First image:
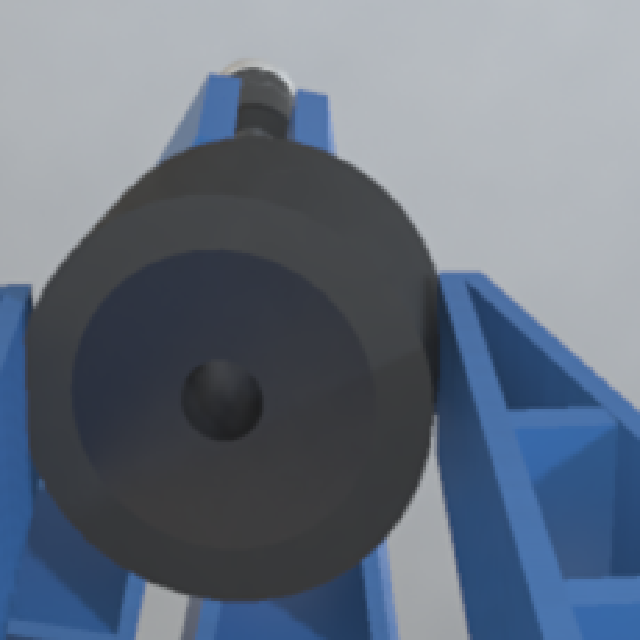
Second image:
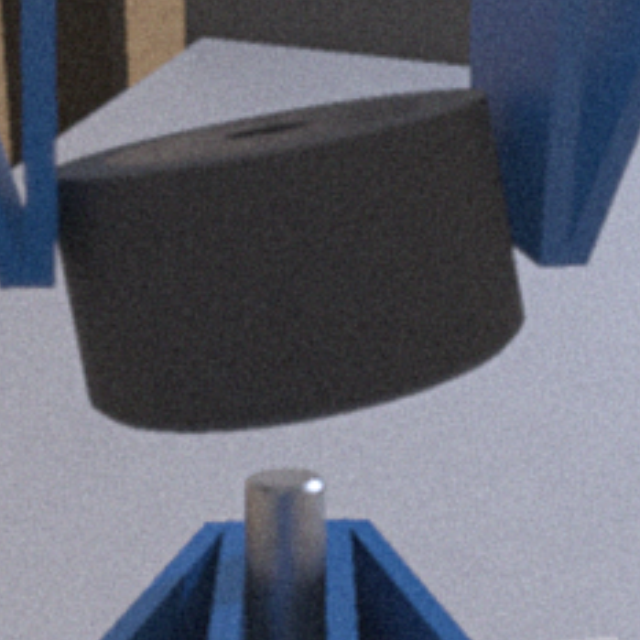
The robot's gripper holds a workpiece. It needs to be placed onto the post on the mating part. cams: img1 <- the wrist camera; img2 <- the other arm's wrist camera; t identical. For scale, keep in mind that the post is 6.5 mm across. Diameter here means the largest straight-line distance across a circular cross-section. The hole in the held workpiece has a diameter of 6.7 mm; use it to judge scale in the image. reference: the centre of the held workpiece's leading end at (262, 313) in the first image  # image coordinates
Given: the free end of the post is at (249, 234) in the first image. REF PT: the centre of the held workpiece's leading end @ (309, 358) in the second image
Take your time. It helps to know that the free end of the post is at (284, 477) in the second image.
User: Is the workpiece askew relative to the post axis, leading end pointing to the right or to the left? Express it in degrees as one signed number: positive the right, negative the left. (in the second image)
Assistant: 10
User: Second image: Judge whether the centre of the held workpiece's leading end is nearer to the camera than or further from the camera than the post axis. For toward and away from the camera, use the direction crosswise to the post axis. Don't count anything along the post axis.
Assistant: Nearer
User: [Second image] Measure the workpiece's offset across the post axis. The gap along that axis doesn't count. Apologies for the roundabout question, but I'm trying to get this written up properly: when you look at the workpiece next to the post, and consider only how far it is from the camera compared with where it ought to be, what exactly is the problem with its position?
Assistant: It's too close to the camera
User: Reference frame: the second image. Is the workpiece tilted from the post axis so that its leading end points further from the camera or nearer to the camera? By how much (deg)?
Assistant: 4° further
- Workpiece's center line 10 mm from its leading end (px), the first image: (241, 358)
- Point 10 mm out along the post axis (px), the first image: (248, 266)
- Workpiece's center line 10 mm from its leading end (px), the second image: (285, 232)
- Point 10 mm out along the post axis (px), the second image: (283, 352)
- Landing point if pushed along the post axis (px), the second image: (310, 490)
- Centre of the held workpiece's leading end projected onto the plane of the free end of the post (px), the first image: (262, 277)
